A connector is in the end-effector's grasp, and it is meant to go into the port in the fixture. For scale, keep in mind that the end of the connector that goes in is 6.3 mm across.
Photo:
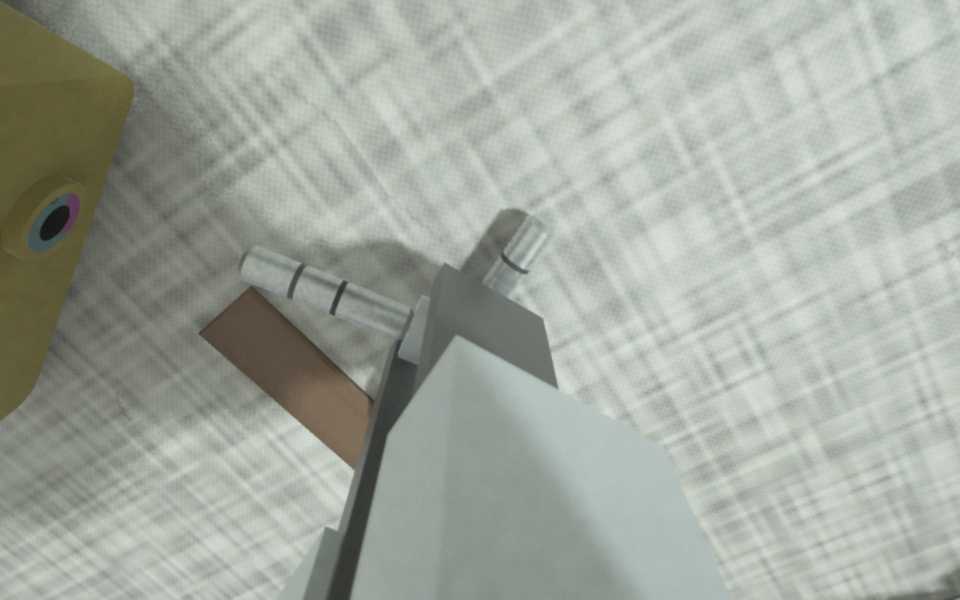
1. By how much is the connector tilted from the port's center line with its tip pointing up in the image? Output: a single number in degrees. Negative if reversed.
-7
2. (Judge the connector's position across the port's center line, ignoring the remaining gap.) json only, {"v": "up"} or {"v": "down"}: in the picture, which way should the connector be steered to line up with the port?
{"v": "down"}
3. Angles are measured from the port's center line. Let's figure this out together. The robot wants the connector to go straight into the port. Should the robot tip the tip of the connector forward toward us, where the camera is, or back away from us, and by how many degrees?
Forward toward us, 5 degrees.
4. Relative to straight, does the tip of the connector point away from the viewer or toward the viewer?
away
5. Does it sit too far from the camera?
No.
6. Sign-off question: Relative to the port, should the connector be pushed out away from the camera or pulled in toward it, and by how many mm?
Out away from the camera, 5.0 mm
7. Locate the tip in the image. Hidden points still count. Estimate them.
(243, 260)
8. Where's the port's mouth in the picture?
(55, 222)
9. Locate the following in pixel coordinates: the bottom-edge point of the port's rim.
(42, 240)
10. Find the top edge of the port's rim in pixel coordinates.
(67, 205)
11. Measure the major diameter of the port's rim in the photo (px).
43
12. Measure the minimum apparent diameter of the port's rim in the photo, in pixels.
20
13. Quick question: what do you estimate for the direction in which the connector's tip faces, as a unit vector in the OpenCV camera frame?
[-0.92, -0.37, -0.13]
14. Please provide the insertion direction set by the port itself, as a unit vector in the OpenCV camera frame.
[-0.85, -0.49, -0.19]
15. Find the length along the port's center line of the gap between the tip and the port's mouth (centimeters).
2.91
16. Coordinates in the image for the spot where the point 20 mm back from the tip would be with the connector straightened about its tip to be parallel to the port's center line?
(349, 317)
